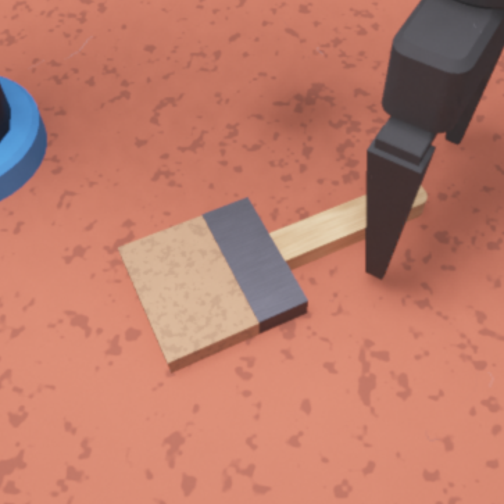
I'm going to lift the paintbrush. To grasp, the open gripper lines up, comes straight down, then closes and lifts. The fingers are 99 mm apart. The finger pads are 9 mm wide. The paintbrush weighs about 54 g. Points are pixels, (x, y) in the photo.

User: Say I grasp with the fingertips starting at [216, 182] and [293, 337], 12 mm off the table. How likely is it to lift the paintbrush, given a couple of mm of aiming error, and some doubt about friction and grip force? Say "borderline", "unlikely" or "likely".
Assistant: borderline
